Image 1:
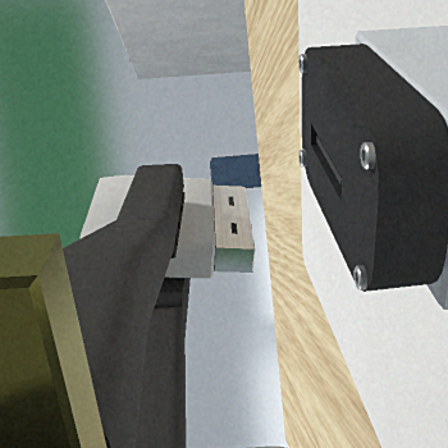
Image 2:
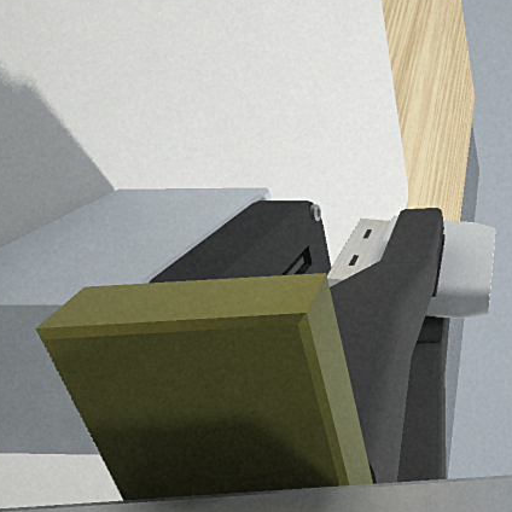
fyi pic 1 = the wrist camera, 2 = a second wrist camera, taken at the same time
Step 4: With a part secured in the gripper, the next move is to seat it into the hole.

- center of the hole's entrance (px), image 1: (324, 159)
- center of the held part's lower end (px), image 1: (248, 226)
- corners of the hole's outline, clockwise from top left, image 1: (311, 123), (342, 176), (341, 201), (310, 144)
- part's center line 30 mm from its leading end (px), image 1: (120, 220)
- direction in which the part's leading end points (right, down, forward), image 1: [0.99, 0.04, 0.13]
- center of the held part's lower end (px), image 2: (344, 255)
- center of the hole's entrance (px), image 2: (288, 280)
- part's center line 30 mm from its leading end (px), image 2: (466, 266)
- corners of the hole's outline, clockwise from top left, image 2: (308, 245), (312, 264), (264, 321), (258, 299)
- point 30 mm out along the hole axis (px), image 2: (397, 280)
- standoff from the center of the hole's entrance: 2.04 cm
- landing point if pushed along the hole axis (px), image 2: (264, 256)
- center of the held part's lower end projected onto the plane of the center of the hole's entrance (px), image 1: (332, 217)
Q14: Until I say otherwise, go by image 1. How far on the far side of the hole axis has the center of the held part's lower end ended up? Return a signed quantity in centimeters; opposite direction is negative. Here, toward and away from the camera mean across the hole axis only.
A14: -0.28
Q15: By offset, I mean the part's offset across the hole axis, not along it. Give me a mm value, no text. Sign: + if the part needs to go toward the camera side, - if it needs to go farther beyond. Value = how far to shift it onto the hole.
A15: -2.8
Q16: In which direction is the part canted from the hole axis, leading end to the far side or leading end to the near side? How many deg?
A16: 0°
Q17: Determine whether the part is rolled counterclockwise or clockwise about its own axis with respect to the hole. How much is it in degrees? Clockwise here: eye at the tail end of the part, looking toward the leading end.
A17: counterclockwise, 2°
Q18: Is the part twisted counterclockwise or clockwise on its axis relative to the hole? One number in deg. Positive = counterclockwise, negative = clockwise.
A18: 2
